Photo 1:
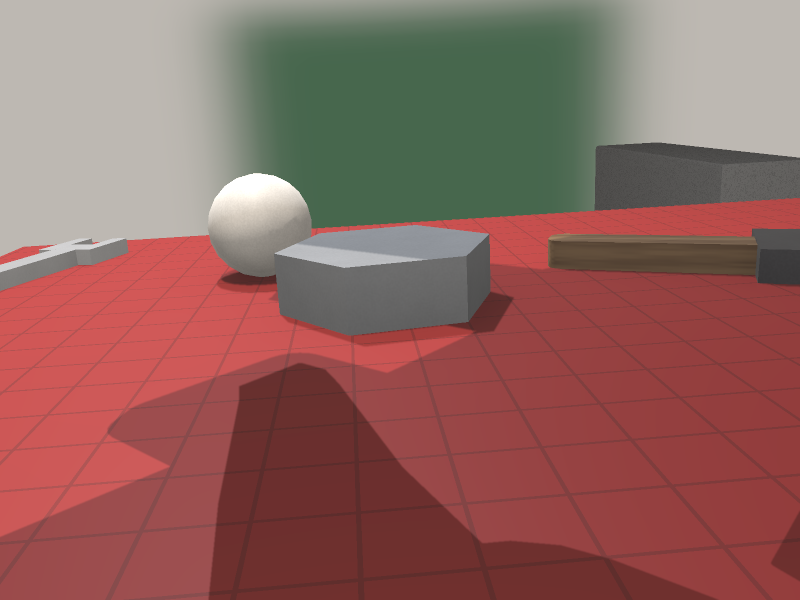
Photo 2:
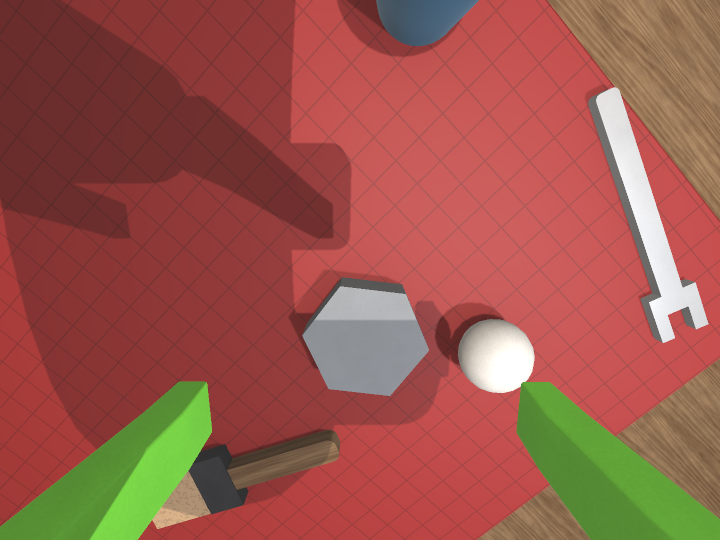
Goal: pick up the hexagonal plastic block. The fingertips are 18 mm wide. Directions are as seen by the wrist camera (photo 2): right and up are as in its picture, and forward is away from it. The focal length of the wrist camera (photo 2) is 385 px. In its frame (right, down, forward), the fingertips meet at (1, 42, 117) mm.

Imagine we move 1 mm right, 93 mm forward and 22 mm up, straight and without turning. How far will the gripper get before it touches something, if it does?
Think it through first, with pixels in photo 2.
Path of the gripper's tip: (363, 408) to (363, 306)
Height above the table: 144 mm to 48 mm
Nothing is in the way.
Answer: All the way
